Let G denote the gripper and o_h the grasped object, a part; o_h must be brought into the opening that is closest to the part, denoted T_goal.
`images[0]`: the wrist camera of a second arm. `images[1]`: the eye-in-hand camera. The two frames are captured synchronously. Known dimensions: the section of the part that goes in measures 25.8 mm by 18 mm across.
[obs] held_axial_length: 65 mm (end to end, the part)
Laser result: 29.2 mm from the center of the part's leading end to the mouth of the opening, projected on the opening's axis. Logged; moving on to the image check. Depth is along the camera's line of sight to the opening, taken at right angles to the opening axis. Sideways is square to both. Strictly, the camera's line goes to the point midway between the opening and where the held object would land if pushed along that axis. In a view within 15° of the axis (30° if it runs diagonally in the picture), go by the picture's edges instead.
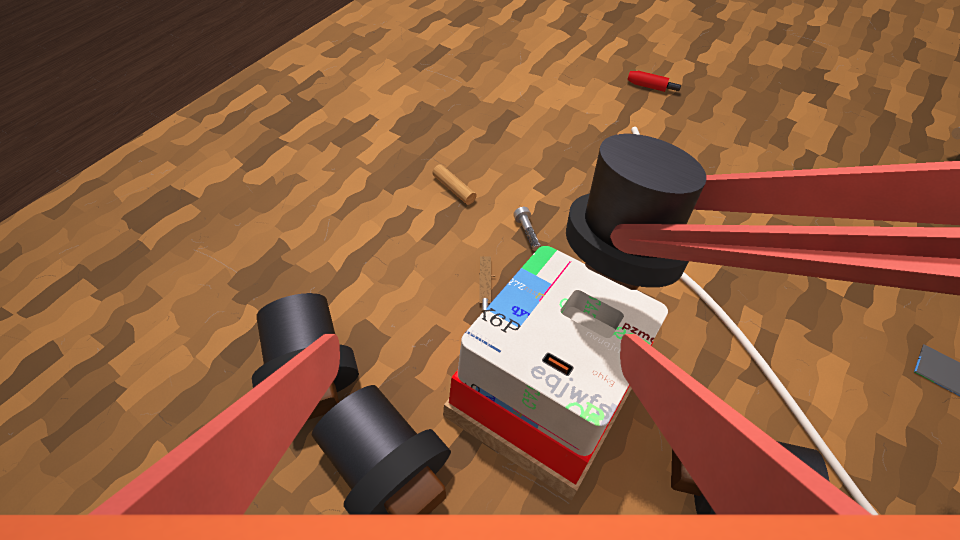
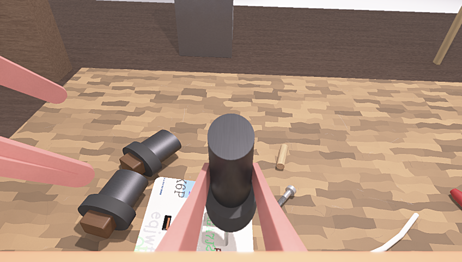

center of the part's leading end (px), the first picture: (617, 266)
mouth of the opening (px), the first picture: (592, 313)
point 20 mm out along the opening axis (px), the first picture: (602, 286)
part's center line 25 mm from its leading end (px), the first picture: (628, 231)
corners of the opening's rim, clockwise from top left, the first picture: (576, 288), (625, 314), (609, 340), (558, 312)
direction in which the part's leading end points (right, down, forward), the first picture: [0.01, 0.57, 0.82]
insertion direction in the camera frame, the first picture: [-0.10, 0.68, 0.73]
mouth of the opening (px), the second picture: (215, 228)
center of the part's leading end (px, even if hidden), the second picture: (231, 208)
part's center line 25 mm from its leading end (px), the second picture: (231, 183)
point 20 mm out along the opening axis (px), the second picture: (219, 212)
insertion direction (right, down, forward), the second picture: [-0.18, 0.77, 0.62]
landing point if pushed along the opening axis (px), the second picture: (224, 231)
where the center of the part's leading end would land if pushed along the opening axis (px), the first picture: (601, 306)

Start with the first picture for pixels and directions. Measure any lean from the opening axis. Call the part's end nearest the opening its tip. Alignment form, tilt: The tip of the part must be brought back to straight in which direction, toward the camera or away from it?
The tip must be brought back 10° toward the camera.

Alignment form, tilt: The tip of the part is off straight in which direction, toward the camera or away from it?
The tip is off straight by 10° away from the camera.

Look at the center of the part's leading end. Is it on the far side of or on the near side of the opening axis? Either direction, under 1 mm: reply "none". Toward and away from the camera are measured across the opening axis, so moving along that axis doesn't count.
far side

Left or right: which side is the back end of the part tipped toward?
Left

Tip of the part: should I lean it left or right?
Left.
